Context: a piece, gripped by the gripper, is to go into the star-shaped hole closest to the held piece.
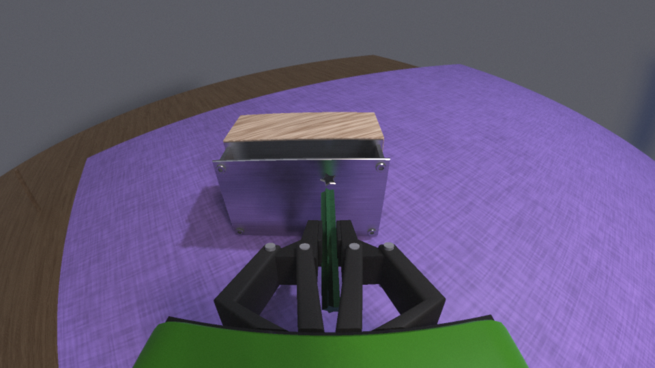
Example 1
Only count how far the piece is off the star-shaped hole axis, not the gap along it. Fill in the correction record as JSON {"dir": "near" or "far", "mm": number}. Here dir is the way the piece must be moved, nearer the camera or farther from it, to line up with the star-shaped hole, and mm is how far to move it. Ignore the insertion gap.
{"dir": "near", "mm": 4.5}

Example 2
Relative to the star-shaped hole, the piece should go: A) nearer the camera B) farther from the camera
A

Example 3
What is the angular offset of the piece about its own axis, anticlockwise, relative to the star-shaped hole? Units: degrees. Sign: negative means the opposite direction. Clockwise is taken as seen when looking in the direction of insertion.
0
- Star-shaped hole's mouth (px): [328, 179]
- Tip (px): [328, 192]
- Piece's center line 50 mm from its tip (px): [330, 258]
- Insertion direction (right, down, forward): [0.00, -0.61, 0.79]
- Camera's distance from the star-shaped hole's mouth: 17.2 cm
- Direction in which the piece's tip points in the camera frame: [-0.02, -0.64, 0.77]
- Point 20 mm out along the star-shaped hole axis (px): [328, 200]
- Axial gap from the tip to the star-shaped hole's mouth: 7.5 mm
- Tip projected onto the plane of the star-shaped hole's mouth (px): [328, 185]
